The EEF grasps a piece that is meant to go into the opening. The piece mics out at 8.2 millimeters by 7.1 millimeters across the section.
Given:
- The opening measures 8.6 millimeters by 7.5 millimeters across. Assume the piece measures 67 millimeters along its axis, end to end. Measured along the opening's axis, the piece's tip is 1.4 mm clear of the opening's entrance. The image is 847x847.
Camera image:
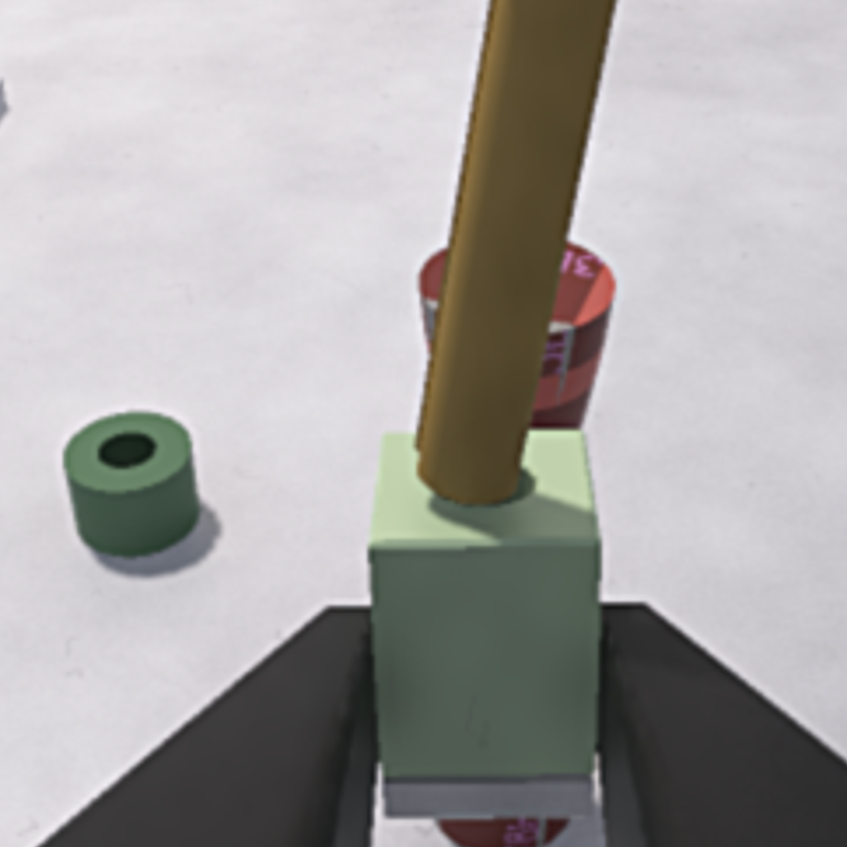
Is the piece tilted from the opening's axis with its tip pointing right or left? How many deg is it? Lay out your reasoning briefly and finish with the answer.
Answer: Tip at (466, 479)
30 mm back along its center line: (544, 63)
If it were straight, that would be at (457, 48)
The difference has a component of 85.9 px right
At about 16.32 px/mm, that's 85.9 / 16.32 = 5.3 mm
Its tail end leans asin(5.3 / 30) = 10° that way, so its tip points left
Final answer: Left, 10°
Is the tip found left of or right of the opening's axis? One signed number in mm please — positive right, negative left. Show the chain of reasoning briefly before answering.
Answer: Tip at (466, 479), opening at (483, 481)
Gap along the axis ≈ 1.4 mm
Pushed straight in, it lands at (466, 496)
Its miss has a component of 17.4 px left
Scale that way ≈ 14.21 px/mm
Offset = 17.4 / 14.21 = 1.2 mm
Final answer: -1.2
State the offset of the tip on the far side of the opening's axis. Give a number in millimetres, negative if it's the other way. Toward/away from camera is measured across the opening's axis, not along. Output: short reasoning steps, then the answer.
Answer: Tip at (466, 479), opening at (483, 481)
Gap along the axis ≈ 1.4 mm
Pushed straight in, it lands at (466, 496)
Its miss has a component of 15.3 px towards the camera
Scale that way ≈ 6.4 px/mm
Offset = 15.3 / 6.4 = 2.4 mm
Final answer: -2.4
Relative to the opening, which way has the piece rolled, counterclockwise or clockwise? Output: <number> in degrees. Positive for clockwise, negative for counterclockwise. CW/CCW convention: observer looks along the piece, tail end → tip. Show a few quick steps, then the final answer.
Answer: Across its tip, its midline runs from (428, 451) to (506, 507)
Matched to the opening, that would run from (466, 449) to (465, 510)
So it's rolled about 42° counterclockwise
Final answer: -42
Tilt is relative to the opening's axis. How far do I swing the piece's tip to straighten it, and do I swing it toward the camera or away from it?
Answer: 5°, toward the camera
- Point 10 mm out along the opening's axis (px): (482, 350)
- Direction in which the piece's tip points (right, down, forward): [-0.16, 0.81, 0.57]
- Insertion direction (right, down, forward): [0.02, 0.86, 0.50]
